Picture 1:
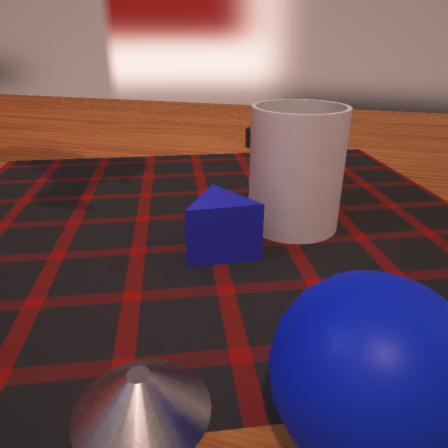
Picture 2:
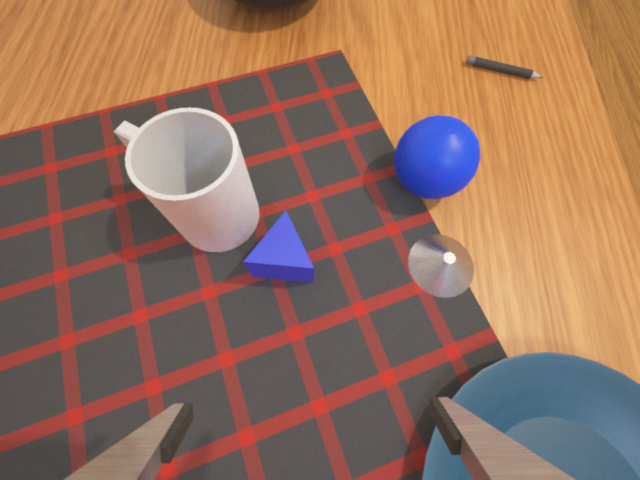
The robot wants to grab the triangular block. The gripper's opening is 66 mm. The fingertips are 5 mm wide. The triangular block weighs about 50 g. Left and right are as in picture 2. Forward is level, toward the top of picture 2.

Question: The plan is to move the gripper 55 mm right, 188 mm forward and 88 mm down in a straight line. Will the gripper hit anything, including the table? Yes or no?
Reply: No
